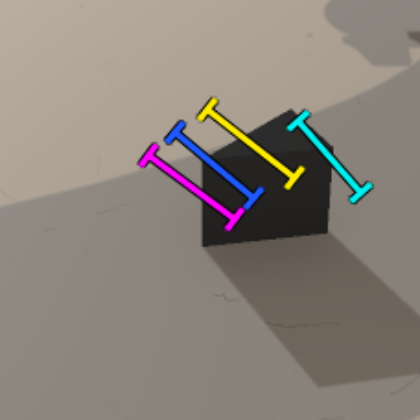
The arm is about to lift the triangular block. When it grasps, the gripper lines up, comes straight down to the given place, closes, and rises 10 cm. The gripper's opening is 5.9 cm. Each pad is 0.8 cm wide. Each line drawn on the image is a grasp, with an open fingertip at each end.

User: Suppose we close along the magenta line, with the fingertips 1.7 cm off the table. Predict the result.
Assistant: It's held firmly, and lifts cleanly.
